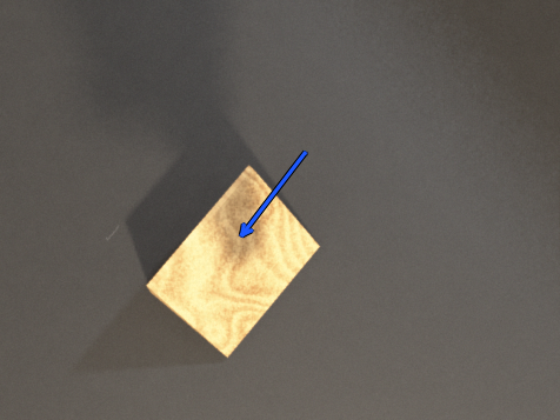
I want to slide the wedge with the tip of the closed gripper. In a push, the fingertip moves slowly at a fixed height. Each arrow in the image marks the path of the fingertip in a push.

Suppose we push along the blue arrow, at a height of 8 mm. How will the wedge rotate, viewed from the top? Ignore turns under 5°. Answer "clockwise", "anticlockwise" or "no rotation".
no rotation
